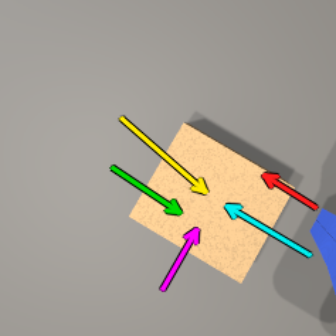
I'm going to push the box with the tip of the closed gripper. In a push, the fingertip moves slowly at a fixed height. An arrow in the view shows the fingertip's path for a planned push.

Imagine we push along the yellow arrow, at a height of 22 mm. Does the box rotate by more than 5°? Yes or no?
No
